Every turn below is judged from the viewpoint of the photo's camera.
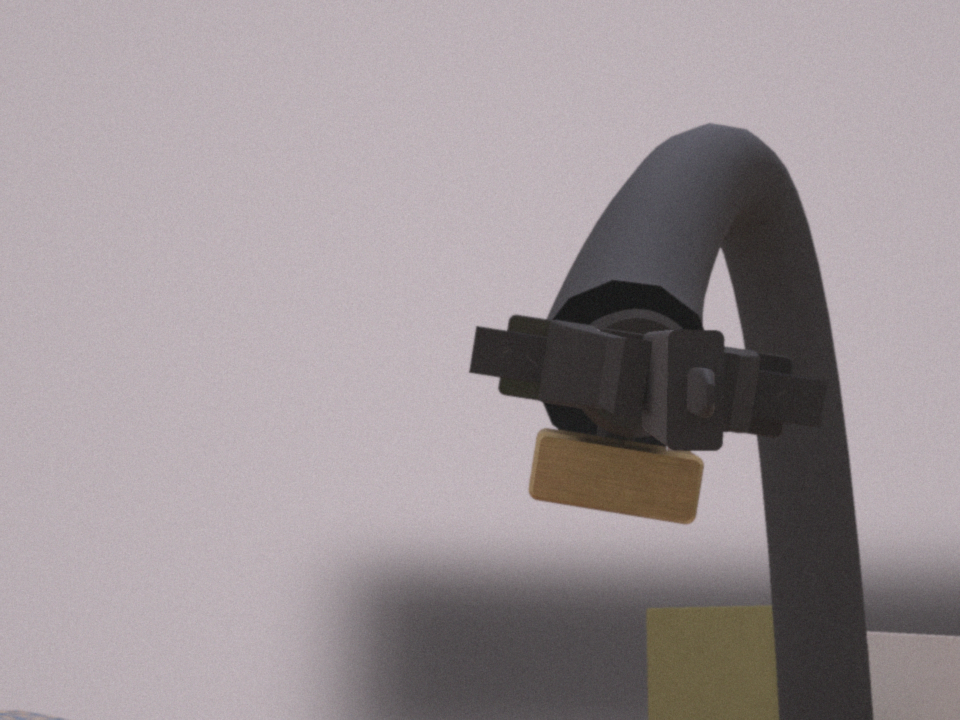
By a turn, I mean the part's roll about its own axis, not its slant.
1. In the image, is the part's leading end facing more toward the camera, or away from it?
Toward
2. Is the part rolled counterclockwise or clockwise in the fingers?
Counterclockwise
